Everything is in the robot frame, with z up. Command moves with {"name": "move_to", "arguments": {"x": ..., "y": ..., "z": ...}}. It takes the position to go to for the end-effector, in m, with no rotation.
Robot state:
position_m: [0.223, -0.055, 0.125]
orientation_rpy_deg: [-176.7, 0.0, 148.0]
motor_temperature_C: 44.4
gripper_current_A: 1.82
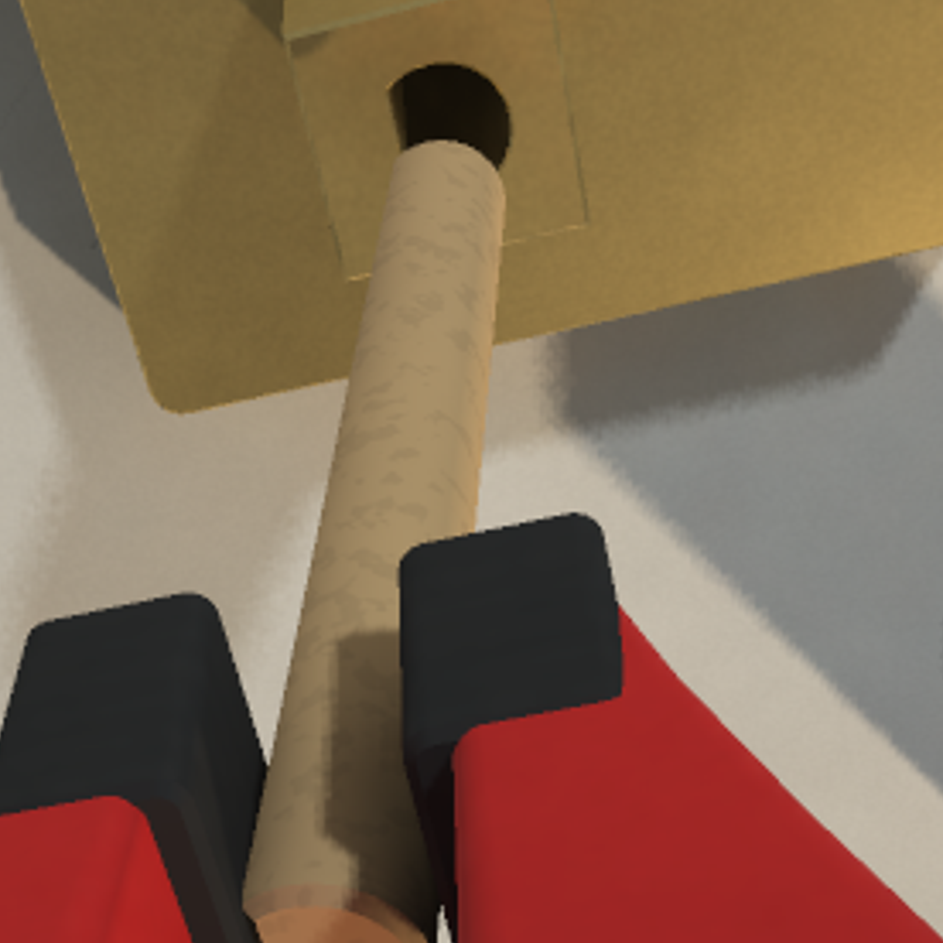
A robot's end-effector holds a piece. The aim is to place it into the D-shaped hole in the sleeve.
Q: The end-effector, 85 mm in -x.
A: {"name": "move_to", "arguments": {"x": 0.138, "y": -0.055, "z": 0.125}}
